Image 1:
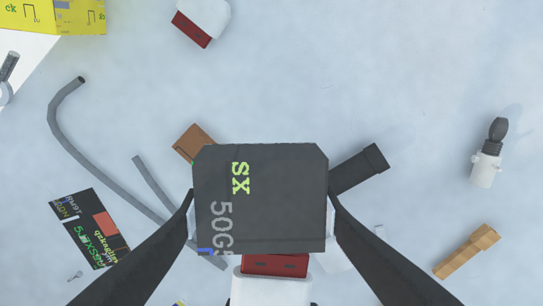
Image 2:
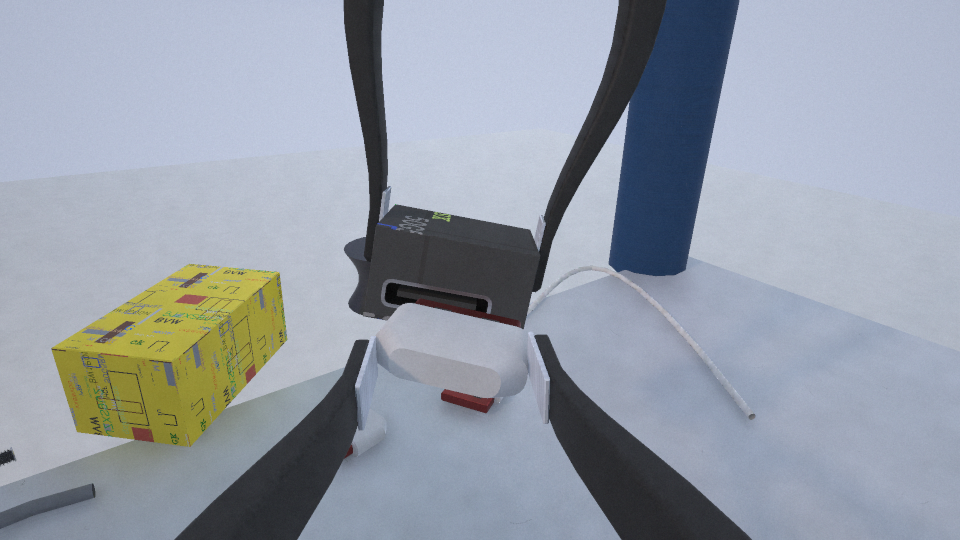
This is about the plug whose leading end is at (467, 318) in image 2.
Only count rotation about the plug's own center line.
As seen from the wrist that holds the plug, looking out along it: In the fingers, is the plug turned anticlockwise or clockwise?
Clockwise
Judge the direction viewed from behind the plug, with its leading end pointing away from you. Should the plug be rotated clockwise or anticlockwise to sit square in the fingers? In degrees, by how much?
Anticlockwise, 11.5 degrees
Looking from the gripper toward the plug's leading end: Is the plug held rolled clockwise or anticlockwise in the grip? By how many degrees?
Clockwise, 11.5 degrees
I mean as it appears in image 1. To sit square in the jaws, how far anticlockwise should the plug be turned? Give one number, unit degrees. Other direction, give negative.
-11.5
